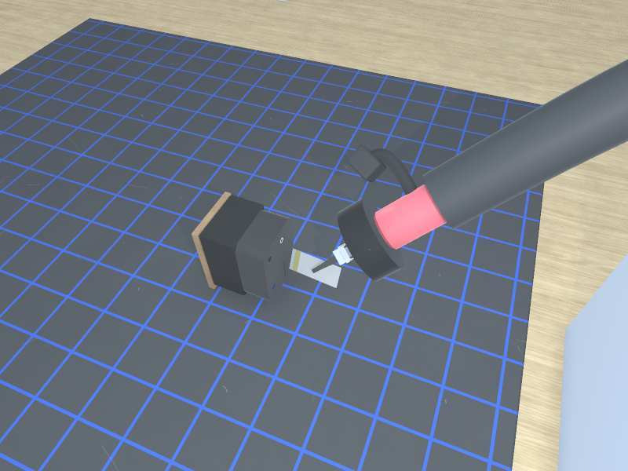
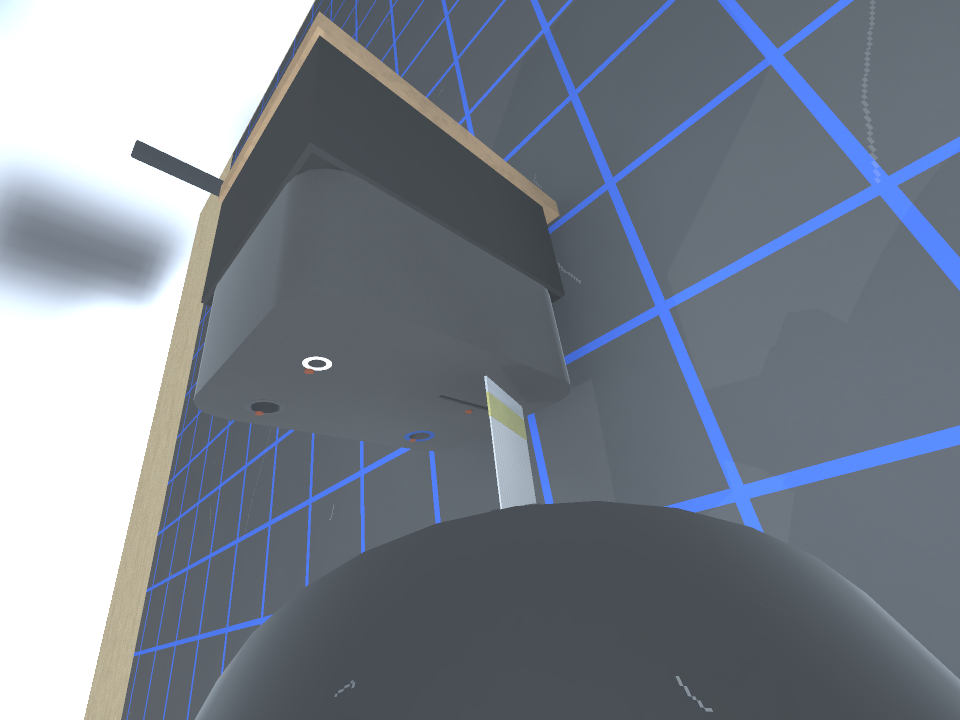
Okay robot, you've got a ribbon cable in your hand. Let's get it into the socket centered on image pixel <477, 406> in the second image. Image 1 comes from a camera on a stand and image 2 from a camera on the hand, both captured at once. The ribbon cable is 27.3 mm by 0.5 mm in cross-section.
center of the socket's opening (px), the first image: (284, 268)
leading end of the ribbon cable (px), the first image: (291, 258)
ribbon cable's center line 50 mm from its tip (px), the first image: (331, 275)
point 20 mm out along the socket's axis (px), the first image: (300, 274)
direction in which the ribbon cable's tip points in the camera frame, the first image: [-0.90, -0.35, 0.28]
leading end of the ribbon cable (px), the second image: (504, 392)
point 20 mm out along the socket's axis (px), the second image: (486, 475)
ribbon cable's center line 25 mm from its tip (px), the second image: (518, 489)
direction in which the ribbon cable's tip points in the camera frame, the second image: [-0.10, -0.90, 0.43]
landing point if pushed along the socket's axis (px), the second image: (503, 386)
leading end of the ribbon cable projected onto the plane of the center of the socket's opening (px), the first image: (289, 258)
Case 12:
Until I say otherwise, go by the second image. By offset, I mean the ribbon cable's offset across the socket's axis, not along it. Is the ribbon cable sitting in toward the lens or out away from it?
in
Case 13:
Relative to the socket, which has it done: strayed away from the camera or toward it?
toward
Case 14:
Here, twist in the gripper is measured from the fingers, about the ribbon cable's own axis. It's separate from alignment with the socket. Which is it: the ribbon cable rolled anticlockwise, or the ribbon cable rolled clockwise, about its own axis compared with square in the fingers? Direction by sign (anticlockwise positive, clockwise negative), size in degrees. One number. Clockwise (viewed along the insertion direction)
18
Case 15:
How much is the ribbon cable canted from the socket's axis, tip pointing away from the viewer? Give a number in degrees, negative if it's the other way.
-3
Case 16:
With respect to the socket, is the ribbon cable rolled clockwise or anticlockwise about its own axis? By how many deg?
clockwise, 22 degrees
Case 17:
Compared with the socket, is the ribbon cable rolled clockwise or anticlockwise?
clockwise
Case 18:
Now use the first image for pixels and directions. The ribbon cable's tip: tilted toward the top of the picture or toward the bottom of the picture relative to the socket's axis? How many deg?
up, 3 degrees
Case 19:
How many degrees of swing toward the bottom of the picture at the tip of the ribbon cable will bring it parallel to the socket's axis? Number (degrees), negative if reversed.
3
